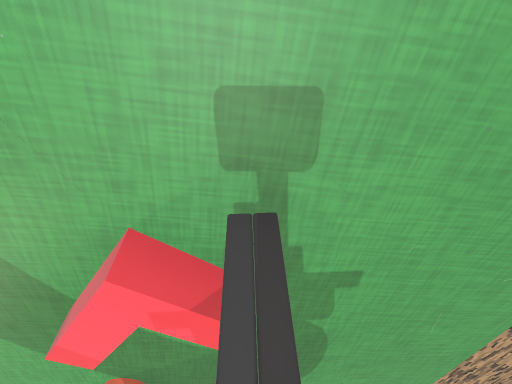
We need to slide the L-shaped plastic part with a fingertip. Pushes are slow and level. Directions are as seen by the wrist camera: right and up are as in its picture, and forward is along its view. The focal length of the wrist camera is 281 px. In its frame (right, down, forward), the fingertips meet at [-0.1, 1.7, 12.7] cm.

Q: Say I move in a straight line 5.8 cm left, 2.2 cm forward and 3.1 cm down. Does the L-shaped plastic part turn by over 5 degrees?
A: Yes

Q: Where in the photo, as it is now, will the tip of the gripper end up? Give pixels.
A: [143, 284]

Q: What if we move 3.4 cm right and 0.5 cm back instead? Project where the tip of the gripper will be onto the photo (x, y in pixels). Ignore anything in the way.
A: [330, 231]

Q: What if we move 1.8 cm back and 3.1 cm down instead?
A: [252, 317]
